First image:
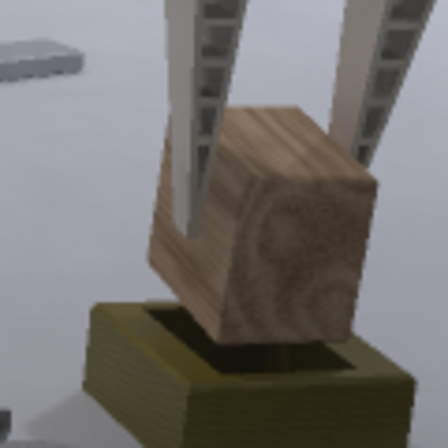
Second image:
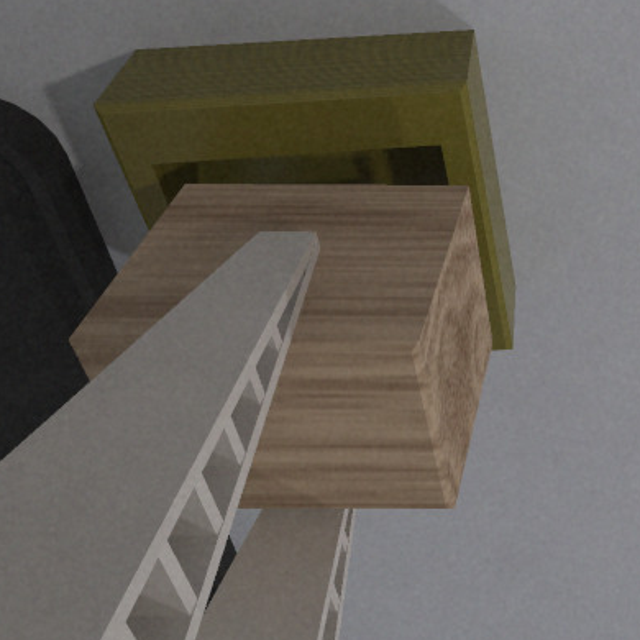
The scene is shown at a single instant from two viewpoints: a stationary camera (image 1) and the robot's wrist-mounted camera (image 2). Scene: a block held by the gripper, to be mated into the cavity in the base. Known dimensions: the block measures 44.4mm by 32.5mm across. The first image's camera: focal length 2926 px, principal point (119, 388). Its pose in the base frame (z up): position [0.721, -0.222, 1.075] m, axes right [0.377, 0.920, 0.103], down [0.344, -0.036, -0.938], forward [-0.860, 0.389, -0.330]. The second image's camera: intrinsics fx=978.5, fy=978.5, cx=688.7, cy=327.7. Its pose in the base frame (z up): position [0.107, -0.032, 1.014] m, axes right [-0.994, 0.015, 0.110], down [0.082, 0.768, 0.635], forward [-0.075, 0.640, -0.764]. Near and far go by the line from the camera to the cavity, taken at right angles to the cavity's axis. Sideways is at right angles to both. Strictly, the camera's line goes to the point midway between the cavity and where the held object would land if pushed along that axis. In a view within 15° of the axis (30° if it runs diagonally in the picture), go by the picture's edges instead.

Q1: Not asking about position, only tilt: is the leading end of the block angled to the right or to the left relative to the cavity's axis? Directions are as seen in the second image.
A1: right

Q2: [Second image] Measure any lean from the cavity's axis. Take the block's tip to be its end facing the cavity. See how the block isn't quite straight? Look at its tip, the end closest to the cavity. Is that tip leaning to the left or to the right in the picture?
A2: Right

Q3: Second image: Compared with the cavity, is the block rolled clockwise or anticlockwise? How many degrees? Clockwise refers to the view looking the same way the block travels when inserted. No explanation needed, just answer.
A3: clockwise, 2 degrees

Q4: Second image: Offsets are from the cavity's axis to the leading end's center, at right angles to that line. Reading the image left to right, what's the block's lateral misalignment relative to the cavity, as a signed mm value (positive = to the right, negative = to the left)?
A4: +5 mm
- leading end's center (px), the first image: (245, 303)
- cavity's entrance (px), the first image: (248, 338)
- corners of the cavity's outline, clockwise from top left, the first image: (141, 308), (272, 304), (359, 369), (221, 375)
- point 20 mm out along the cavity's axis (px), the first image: (258, 254)
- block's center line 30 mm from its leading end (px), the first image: (266, 181)
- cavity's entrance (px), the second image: (324, 241)
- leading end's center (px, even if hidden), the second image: (350, 265)
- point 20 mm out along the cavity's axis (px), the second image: (302, 313)
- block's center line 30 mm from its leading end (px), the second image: (296, 386)
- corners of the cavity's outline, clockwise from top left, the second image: (151, 164), (441, 144), (473, 307), (219, 327)
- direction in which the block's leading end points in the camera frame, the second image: [-0.01, -0.64, 0.77]
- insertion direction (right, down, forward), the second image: [-0.11, -0.64, 0.76]
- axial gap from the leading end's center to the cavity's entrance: 7 mm
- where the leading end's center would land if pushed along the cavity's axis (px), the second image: (356, 243)
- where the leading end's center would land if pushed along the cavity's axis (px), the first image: (242, 330)

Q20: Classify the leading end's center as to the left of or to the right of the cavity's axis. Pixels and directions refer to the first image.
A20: left

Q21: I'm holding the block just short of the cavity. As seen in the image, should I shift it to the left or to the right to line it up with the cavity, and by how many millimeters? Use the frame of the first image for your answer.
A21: To the right, 2 mm

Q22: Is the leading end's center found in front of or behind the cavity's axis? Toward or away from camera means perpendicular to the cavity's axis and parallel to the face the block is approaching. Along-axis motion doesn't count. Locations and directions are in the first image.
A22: behind
